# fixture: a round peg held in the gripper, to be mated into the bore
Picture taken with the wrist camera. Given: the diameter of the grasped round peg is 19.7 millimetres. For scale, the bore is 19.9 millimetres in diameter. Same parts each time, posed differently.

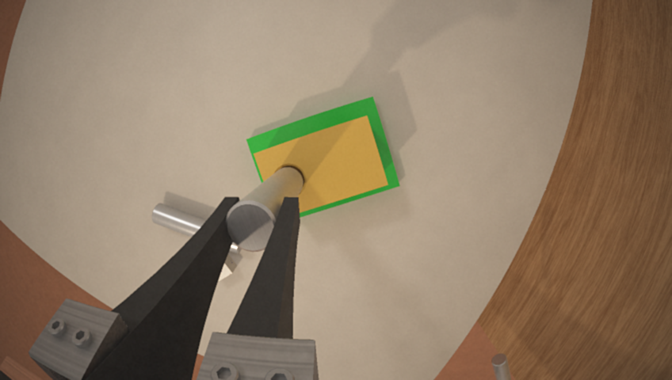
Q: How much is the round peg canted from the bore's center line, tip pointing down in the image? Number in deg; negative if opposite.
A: 0
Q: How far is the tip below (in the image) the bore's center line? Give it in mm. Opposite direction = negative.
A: 0
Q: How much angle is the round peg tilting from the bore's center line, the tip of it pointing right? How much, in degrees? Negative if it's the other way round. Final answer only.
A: 0

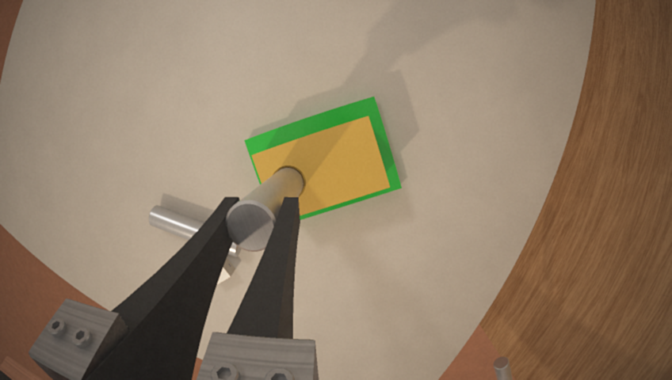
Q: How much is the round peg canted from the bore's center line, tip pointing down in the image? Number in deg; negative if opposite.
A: 0
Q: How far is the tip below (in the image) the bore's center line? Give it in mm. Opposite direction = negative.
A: 0
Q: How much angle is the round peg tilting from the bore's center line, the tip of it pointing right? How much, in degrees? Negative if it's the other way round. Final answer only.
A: 0

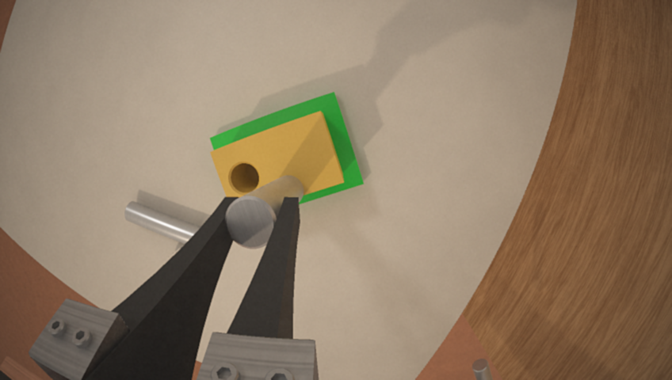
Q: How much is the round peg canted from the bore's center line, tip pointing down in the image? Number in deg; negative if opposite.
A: 5
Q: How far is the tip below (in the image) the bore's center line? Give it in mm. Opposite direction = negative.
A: 8
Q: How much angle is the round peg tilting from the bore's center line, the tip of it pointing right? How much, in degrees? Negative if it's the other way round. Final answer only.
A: 0

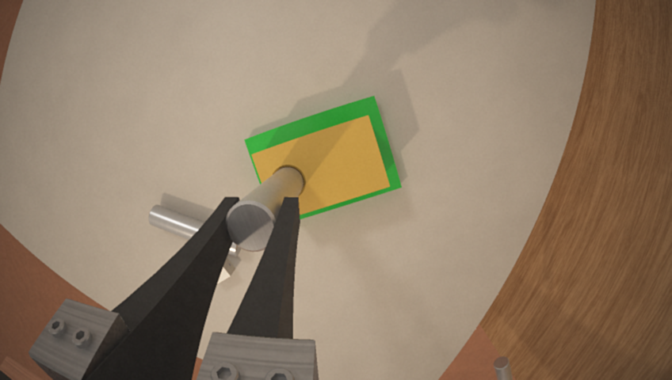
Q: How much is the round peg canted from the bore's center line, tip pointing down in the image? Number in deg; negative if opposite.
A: 0
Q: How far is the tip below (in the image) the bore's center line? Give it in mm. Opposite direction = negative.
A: 0
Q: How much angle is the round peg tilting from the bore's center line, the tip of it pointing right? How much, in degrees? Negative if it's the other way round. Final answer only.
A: 0

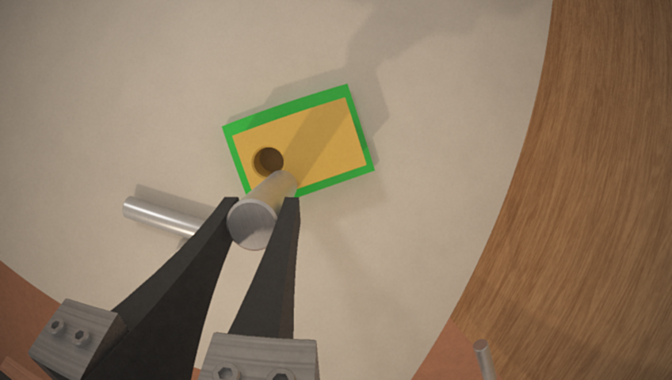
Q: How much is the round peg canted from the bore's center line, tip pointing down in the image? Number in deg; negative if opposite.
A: 0
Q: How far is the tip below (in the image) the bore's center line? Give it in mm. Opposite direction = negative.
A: 14
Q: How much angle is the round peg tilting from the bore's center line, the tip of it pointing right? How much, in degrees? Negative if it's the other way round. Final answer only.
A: 5

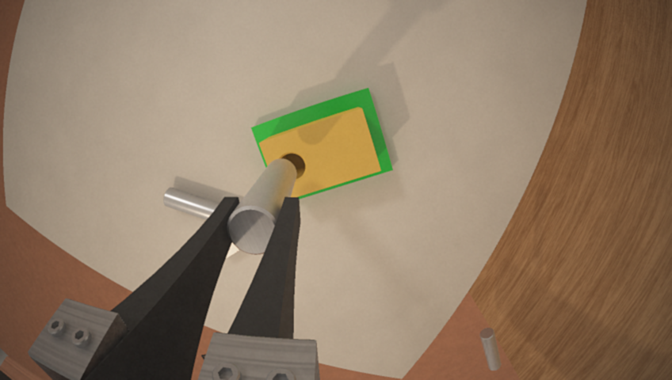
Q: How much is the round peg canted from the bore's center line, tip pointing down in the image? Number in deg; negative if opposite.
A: 0
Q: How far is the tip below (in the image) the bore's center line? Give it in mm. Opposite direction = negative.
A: -2
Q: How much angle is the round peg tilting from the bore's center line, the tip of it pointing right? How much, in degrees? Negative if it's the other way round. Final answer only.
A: -3

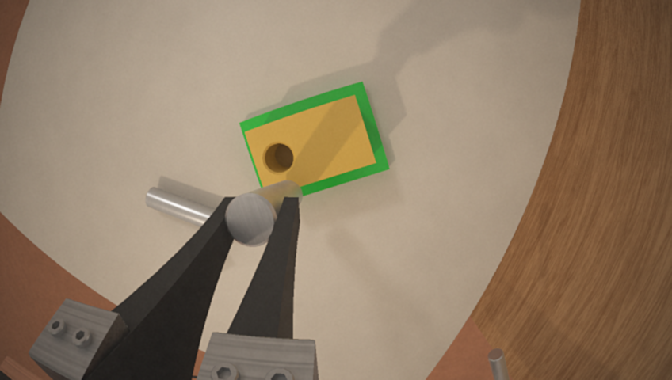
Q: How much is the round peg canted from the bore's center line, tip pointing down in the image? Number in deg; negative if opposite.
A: 6
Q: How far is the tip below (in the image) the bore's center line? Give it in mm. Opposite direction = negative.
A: 23
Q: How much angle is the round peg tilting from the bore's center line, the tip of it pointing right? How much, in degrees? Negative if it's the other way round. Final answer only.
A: 0
